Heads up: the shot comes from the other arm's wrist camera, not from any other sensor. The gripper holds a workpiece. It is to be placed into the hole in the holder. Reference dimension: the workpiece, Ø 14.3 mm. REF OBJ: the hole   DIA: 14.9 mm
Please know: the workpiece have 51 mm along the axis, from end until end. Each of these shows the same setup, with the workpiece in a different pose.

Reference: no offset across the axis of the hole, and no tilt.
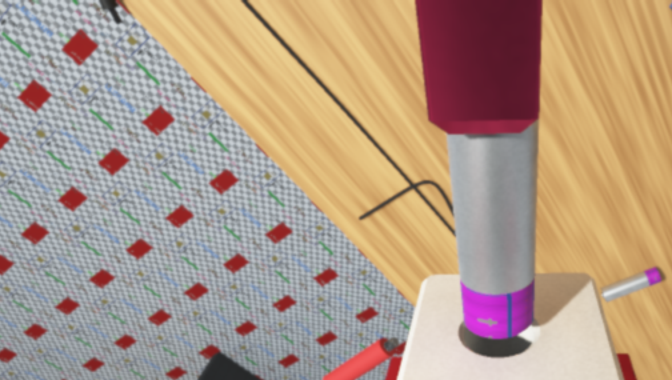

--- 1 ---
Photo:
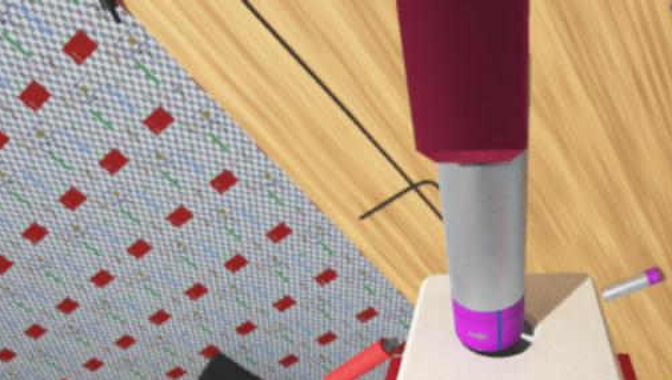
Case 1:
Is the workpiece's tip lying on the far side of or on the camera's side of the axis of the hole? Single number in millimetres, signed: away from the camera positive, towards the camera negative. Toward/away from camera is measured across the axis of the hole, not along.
0

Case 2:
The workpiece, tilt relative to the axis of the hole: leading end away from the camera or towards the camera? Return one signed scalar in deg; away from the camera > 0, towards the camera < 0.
4

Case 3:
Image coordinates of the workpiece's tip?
[489, 327]

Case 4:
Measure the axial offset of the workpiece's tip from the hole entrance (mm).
1

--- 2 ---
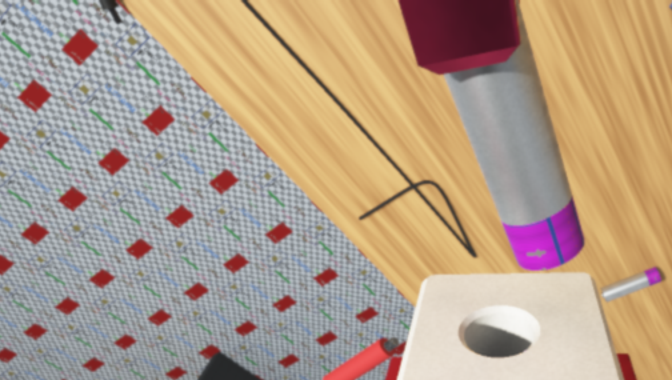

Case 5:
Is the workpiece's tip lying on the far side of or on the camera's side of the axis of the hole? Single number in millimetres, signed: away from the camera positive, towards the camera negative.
9

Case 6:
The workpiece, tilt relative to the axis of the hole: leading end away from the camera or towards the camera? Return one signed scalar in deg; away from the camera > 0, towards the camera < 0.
1

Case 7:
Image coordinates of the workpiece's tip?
[550, 250]

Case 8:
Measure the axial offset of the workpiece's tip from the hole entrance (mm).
14

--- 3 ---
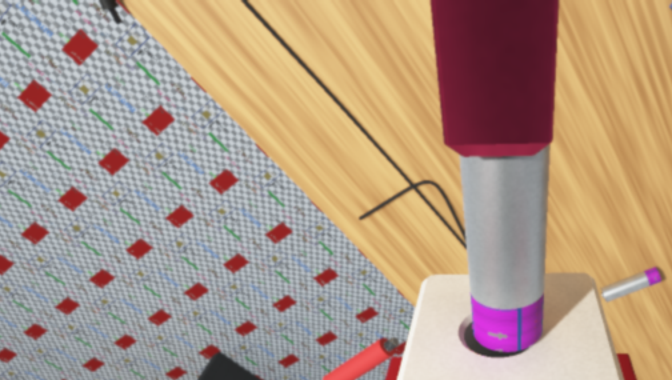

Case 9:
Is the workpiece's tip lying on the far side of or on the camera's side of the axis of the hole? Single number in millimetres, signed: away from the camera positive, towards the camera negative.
-1

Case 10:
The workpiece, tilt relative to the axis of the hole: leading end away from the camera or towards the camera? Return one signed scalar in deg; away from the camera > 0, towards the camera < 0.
0

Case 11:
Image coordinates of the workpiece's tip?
[507, 329]

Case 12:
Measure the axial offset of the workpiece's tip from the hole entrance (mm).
1

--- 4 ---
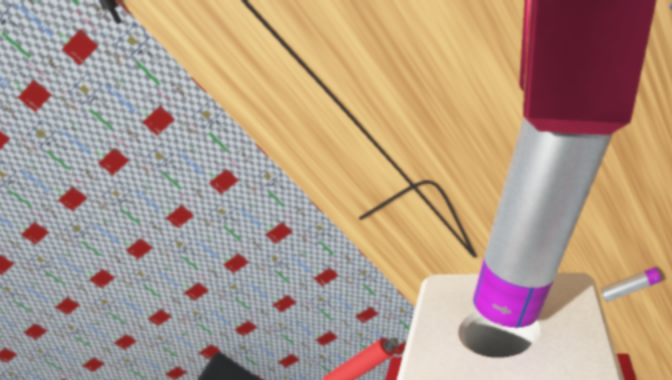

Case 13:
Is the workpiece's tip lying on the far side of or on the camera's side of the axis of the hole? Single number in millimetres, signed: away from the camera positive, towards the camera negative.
3

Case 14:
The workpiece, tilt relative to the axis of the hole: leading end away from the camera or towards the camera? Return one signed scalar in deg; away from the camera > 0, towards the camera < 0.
2

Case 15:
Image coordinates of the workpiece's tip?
[505, 306]

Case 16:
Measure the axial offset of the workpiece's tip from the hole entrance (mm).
4

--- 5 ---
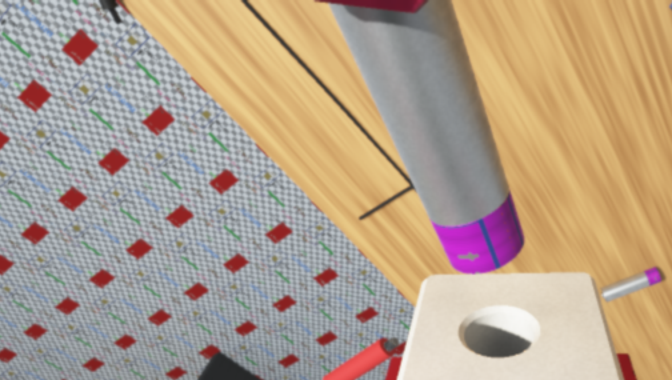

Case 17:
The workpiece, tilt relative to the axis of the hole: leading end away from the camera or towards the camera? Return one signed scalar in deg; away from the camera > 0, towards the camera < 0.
7

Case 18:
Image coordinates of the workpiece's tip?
[487, 249]

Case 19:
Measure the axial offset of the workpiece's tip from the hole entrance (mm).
19

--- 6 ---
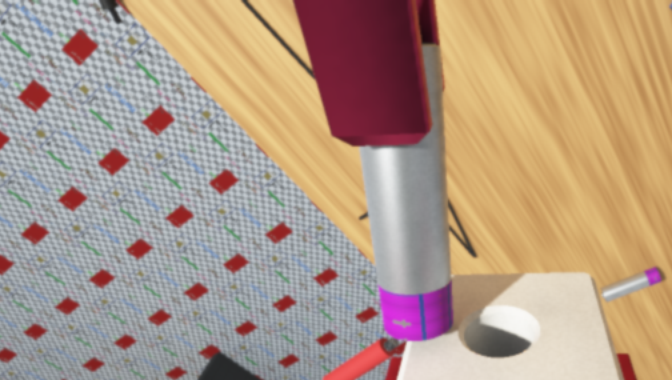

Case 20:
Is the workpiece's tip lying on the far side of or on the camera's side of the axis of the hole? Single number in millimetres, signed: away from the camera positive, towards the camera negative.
3

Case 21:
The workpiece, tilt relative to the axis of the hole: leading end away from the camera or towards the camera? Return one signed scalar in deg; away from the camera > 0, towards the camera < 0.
-7

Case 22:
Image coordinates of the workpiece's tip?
[419, 324]

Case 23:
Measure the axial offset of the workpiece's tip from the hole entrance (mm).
1

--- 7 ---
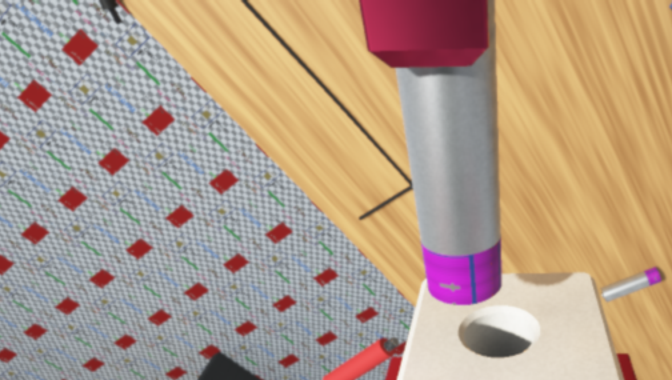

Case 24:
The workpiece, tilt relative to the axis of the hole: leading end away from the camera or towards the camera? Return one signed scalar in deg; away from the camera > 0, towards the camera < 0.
0

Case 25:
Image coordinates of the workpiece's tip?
[465, 285]

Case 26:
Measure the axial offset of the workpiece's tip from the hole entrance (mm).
11
